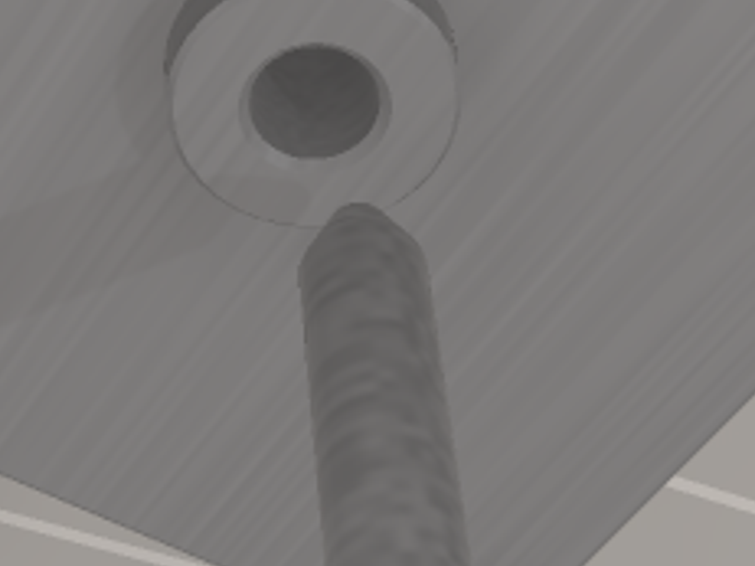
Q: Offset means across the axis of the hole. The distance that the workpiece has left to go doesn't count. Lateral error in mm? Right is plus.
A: 2 mm

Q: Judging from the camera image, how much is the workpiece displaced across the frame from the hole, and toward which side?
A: 2 mm toward the right

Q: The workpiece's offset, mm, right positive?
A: 2 mm

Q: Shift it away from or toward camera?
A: Toward
